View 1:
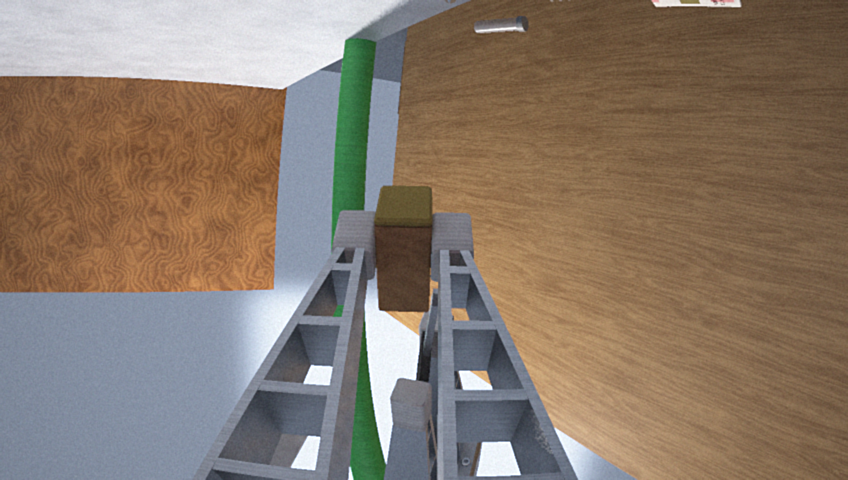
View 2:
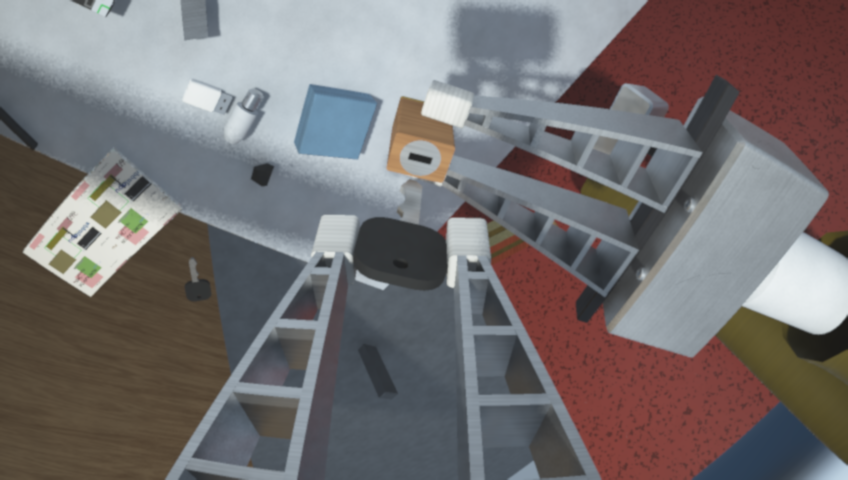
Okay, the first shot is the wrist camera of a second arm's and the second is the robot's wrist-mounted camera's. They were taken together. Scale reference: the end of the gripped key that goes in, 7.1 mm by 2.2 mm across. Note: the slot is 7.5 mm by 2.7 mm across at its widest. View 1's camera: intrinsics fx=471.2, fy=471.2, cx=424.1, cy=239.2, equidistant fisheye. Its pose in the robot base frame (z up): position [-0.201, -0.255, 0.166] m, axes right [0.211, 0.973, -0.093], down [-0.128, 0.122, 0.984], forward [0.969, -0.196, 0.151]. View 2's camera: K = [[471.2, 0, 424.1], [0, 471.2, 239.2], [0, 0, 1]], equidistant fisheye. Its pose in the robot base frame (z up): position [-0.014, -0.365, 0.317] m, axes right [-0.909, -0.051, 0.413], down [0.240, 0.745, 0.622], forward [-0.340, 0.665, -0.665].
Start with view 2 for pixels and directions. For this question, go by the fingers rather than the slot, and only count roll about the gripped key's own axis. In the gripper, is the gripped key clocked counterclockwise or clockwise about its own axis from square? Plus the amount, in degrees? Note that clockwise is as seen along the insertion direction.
13° clockwise

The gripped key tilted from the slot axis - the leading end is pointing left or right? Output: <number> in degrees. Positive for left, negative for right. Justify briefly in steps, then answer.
Leading end at (411, 182)
50 mm back along its center line: (397, 279)
If it were straight, that would be at (406, 294)
The difference has a component of 8.7 px left
At about 4.11 px/mm, that's 8.7 / 4.11 = 2.1 mm
Its back end leans asin(2.1 / 50) = 2° that way, so its leading end points right
Answer: -2

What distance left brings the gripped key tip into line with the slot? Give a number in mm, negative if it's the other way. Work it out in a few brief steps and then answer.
Leading end at (411, 182), slot at (420, 158)
Gap along the axis ≈ 0.3 mm
Pushed straight in, it lands at (411, 182)
Its miss has a component of 7.8 px left
Scale that way ≈ 3.1 px/mm
Offset = 7.8 / 3.1 = 2.5 mm
Answer: -2.5

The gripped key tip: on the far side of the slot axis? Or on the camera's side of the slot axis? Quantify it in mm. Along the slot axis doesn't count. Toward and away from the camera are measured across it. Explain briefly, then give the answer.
View 2: leading end at (411, 182), slot at (420, 158)
View 1: leading end at (436, 291), slot at (405, 290)
Let g be the gap along the axis, d the offset away from view 2's camera, and s the offset to the right in view 2
s ≈ -2.5 mm
In view 2 it looks 8.0 mm out along the axis: 0.51 g + 0.86 d + 0.01 s = 8.0
In view 1 it looks 0.3 mm out along the axis: 0.77 g + 0.17 d + 0.61 s = 0.3
Solving: g = 0.4 mm, d = 9.1 mm
Answer: 9.1 mm to the far side

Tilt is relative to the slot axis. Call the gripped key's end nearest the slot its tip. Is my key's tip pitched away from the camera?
Yes.

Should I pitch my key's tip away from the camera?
No.
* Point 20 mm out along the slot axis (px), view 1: (405, 337)
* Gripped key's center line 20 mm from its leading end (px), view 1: (428, 335)
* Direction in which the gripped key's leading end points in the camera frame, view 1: [0.11, -0.79, -0.60]
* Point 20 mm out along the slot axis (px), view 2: (419, 194)
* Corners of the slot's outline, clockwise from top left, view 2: (409, 152), (432, 157), (430, 164), (407, 159)
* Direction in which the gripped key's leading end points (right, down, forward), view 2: [0.04, -0.56, 0.83]
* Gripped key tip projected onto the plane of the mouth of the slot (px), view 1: (436, 290)

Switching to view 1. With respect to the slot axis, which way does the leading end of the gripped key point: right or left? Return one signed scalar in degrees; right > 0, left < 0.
5

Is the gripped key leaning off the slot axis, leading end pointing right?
Yes
